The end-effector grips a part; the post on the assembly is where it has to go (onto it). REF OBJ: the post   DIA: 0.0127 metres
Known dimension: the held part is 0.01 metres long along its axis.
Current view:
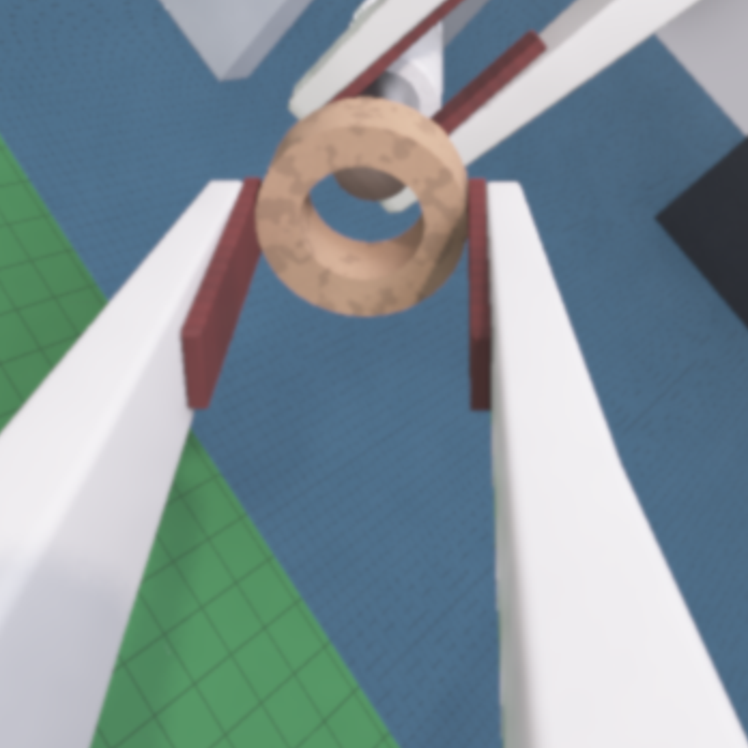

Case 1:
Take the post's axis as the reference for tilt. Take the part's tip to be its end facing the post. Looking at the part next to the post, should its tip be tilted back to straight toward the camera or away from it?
Its tip should be tilted back away from the camera.
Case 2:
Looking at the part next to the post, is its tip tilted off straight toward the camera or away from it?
Its tip is tilted off toward the camera.
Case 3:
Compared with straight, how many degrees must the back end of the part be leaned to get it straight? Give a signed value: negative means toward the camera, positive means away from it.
-4°
